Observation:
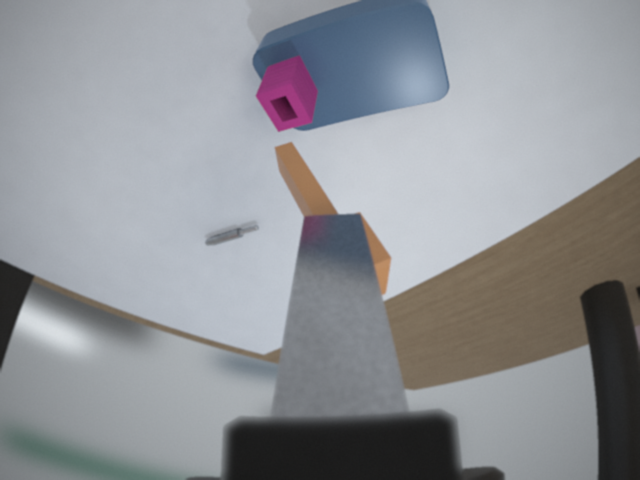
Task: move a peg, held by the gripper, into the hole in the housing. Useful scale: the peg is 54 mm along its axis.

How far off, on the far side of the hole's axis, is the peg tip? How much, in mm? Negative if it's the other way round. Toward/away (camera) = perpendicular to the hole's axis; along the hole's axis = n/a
-2.8
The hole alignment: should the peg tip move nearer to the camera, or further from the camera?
further
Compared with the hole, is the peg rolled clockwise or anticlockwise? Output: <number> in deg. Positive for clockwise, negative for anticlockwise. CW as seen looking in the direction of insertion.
19
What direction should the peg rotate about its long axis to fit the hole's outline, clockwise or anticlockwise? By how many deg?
19° anticlockwise
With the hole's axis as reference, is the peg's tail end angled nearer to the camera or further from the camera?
nearer
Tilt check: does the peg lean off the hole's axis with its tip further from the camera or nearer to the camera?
further
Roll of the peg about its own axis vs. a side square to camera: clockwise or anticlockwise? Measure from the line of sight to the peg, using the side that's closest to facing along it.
clockwise
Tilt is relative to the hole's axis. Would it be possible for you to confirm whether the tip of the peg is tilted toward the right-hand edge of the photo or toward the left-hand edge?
It is tilted toward the left-hand edge.
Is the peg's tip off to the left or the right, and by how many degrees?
The left, 25°
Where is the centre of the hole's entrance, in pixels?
(284, 109)
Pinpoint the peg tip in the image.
(285, 156)
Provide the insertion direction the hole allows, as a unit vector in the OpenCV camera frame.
[0.10, -0.83, 0.54]
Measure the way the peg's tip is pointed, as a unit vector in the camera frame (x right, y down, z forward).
[-0.38, -0.69, 0.61]
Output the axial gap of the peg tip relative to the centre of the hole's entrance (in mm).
27.4
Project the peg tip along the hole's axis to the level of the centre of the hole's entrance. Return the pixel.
(297, 106)
